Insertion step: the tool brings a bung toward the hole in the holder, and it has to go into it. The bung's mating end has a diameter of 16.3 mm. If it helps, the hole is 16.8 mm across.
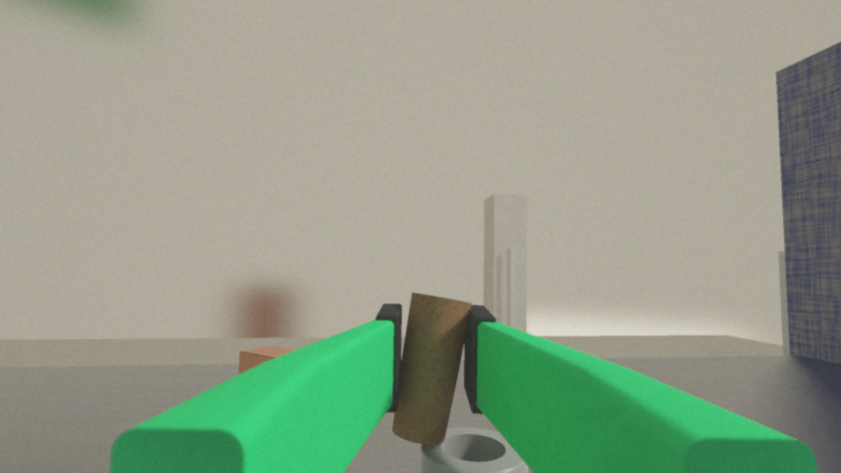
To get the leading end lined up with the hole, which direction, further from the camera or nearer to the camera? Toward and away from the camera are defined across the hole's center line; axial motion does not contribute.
Nearer
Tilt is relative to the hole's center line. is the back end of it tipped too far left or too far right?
right
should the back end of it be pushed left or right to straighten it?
left
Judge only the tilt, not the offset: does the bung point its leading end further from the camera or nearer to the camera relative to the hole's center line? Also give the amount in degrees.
Nearer, 5 deg
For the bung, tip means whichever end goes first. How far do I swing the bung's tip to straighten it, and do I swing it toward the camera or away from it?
5°, away from the camera
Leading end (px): (418, 434)
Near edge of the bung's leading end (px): (416, 443)
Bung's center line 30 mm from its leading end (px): (437, 323)
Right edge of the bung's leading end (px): (444, 440)
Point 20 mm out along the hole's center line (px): (473, 369)
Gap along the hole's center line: 1.5 mm
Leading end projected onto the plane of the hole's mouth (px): (418, 440)
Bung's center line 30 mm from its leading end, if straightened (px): (420, 322)
